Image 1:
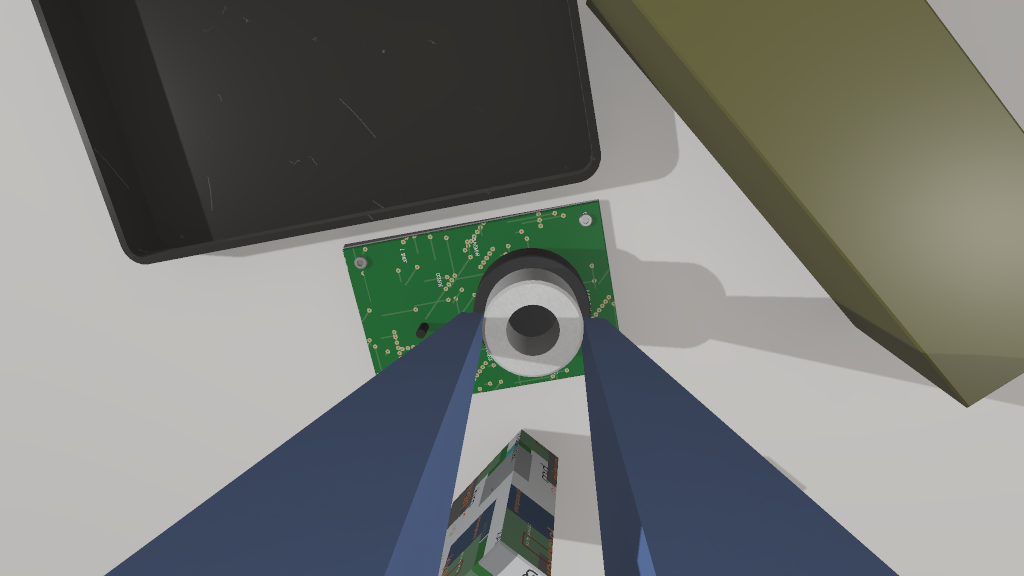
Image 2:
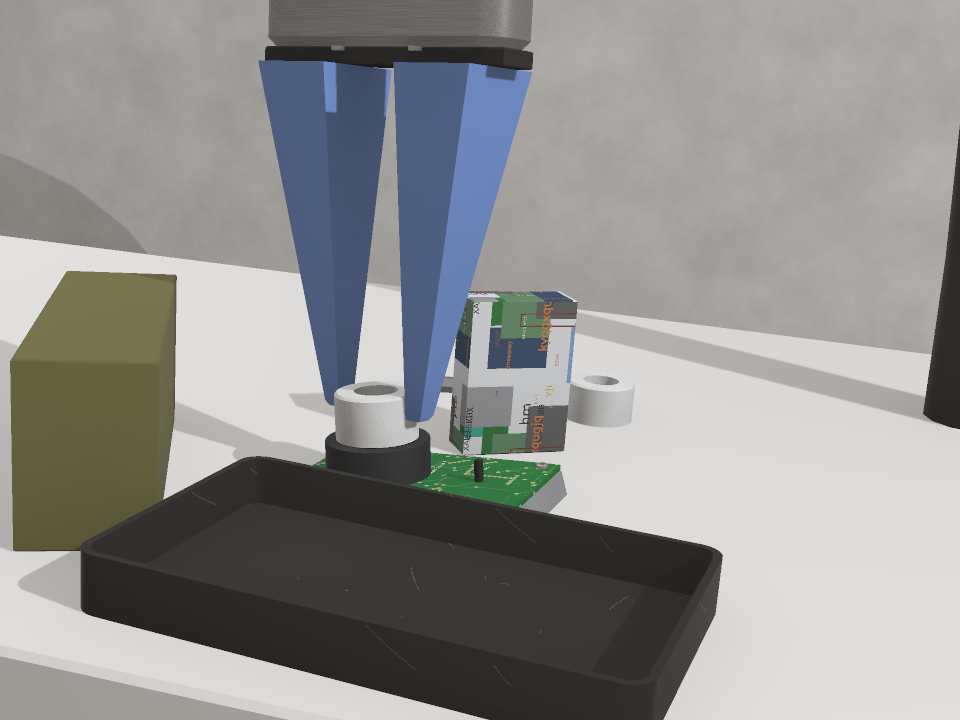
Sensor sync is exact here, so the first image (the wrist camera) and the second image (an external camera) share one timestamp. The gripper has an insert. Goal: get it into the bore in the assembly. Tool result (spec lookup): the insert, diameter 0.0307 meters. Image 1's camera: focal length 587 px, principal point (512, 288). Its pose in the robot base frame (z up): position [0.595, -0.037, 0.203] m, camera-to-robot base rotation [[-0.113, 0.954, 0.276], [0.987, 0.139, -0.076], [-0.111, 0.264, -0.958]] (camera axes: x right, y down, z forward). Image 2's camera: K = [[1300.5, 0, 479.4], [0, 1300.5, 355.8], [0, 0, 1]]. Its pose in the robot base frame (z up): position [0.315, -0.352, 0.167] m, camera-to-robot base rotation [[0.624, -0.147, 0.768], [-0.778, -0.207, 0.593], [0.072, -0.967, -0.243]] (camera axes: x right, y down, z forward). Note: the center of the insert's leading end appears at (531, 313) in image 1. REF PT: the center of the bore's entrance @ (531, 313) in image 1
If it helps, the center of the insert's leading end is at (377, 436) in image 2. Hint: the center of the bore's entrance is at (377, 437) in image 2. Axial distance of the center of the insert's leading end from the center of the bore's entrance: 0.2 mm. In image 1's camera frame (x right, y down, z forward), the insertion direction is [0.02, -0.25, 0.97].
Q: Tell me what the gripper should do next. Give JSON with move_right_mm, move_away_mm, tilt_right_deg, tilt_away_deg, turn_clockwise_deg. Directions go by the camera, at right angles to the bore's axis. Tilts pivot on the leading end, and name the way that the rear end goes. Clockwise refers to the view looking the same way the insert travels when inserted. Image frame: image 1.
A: {"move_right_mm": 0.0, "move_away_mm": 0.0, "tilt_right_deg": 0, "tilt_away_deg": 0, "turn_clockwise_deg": 0}
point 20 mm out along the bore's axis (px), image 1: (532, 333)
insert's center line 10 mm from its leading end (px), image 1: (532, 322)
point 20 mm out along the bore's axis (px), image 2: (375, 384)
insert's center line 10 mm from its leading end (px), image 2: (376, 410)
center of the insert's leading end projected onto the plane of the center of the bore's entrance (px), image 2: (377, 437)
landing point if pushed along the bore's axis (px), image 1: (531, 313)
